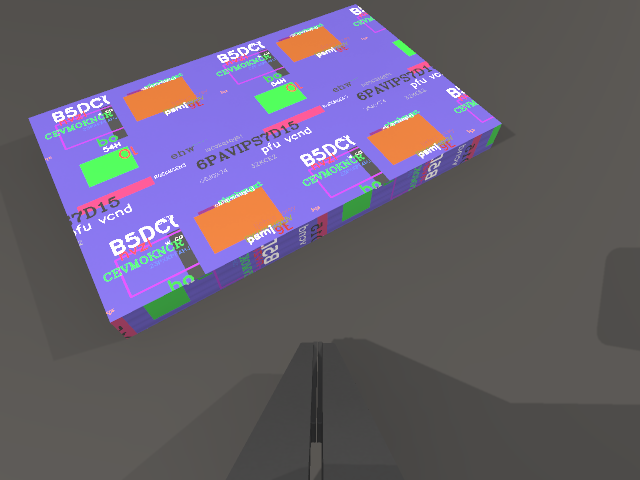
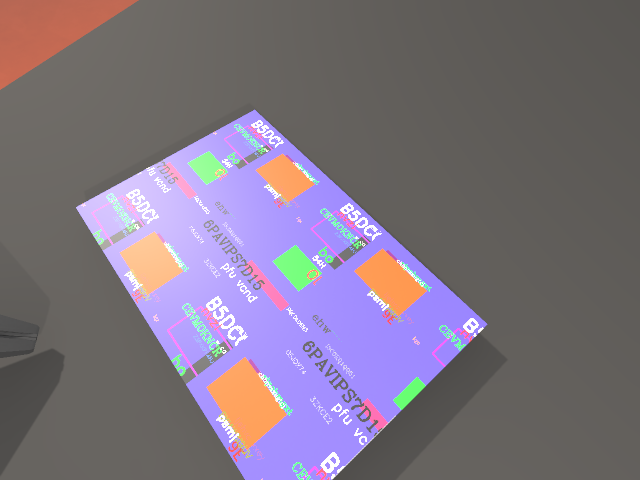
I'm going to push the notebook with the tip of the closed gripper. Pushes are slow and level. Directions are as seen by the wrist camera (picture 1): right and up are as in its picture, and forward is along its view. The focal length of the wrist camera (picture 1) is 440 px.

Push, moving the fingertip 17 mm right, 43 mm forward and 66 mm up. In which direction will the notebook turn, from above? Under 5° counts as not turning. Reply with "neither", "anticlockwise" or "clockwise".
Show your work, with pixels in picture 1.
The push goes from (317, 349) to (364, 146).
In picture 1, it goes mostly up.
The center of mass is at (267, 133). Projected to the push's height, it's at (266, 129).
The push's line passes right of the center of mass.
Pushing up, right of the center of mass, turns it counterclockwise.
Answer: anticlockwise
